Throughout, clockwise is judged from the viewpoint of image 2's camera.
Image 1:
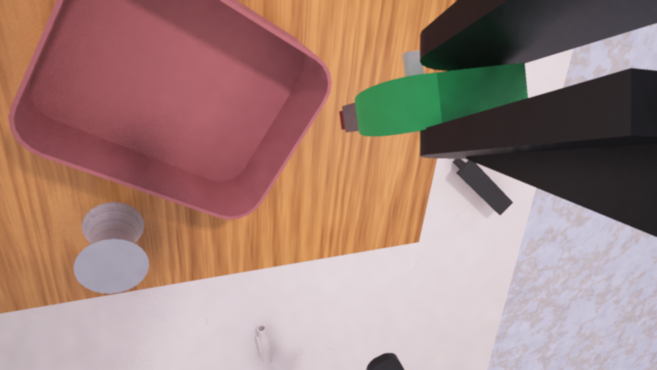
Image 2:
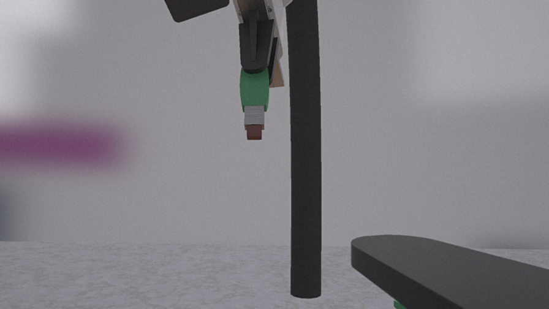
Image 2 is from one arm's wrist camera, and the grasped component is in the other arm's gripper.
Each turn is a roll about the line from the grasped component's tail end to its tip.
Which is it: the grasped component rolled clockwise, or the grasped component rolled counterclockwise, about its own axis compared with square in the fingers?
clockwise
